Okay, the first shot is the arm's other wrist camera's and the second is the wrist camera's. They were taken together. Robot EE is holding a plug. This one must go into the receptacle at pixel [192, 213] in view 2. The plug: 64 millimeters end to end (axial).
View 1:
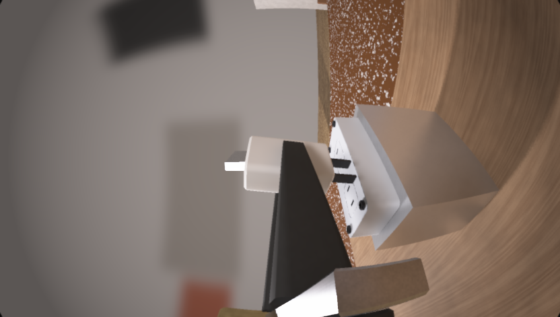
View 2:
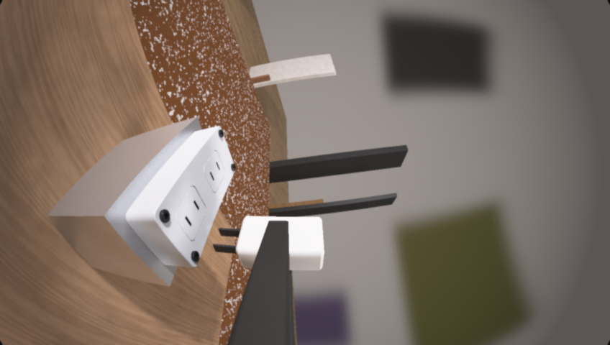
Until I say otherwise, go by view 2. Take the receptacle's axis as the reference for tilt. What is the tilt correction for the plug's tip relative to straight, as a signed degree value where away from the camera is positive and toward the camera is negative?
+6.2°

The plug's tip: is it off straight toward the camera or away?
Toward, by 6.2°.

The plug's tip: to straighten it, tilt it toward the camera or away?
Away, by 6.2°.

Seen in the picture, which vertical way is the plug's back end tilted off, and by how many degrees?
Down, 6.0°

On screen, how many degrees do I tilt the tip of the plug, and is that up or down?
6.0°, down

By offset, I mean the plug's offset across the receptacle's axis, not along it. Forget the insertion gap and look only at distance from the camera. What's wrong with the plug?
Too far from the camera.

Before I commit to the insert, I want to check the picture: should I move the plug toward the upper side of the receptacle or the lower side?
Move it toward the upper side in the picture.
